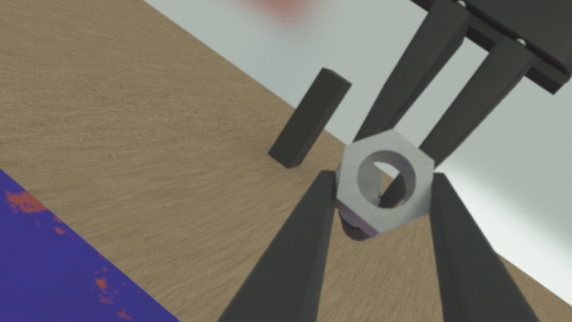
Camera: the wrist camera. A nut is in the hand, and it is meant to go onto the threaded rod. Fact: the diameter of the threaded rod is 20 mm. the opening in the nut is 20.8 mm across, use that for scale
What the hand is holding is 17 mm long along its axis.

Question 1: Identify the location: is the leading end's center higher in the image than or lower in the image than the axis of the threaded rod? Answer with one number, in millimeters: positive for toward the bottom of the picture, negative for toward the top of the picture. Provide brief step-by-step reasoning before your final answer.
Leading end at (379, 188), threaded rod at (358, 181)
Gap along the axis ≈ 6.4 mm
Pushed straight on, it lands at (378, 192)
Its miss has a component of 11.1 px toward the bottom of the picture
Scale that way ≈ 2.51 px/mm
Offset = 11.1 / 2.51 = 4.4 mm
Final answer: 4.4
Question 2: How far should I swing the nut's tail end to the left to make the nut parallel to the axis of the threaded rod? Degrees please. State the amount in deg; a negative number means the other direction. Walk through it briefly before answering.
Leading end at (379, 188)
10 mm back along its center line: (383, 183)
If it were straight, that would be at (379, 182)
The difference has a component of 3.5 px to the right
At about 2.79 px/mm, that's 3.5 / 2.79 = 1.3 mm
Its tail end leans asin(1.3 / 10) = 7° that way, so its leading end points to the left
Final answer: 7
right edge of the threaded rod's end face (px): (381, 181)
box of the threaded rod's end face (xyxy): [335, 159, 381, 204]
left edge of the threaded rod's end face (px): (335, 181)
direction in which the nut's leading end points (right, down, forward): [-0.14, 0.33, 0.93]
